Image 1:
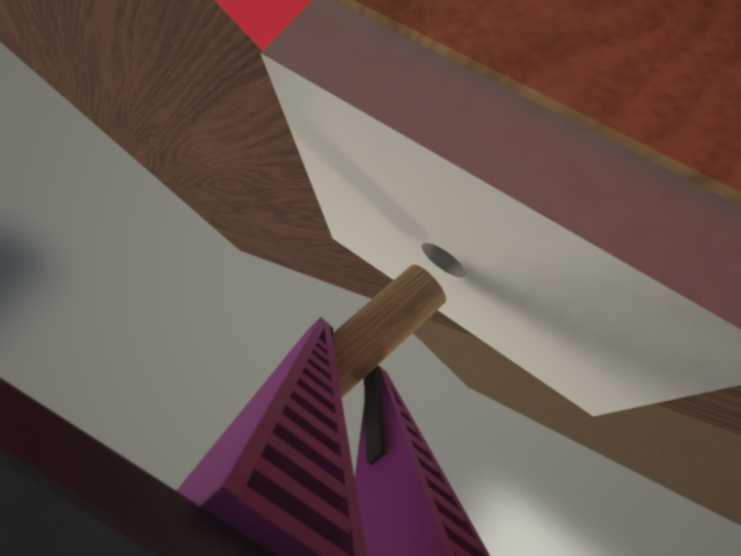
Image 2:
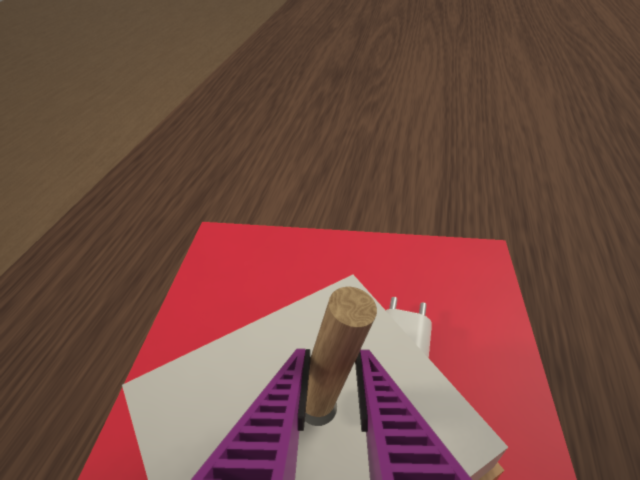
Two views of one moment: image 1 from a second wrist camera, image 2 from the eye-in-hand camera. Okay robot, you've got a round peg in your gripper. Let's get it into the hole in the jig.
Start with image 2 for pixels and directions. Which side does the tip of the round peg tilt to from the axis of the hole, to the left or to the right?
Left

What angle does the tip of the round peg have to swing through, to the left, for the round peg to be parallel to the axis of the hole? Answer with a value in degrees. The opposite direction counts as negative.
-11

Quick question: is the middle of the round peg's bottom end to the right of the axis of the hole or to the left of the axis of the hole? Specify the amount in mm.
Left, 0.2 mm

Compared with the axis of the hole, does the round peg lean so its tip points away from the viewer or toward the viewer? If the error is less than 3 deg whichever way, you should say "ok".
ok
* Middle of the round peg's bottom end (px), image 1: (427, 284)
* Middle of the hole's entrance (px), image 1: (443, 260)
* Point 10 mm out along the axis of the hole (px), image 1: (421, 289)
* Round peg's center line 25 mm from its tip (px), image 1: (356, 348)
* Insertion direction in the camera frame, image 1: [0.61, -0.77, 0.21]
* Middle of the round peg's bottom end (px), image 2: (316, 398)
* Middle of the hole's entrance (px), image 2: (318, 406)
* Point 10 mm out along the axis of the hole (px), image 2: (317, 393)
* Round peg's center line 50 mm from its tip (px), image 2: (349, 315)
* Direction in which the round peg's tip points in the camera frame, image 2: [-0.17, 0.71, 0.68]
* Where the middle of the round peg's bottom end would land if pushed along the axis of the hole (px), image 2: (317, 408)
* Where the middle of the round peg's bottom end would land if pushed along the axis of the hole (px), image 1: (445, 260)
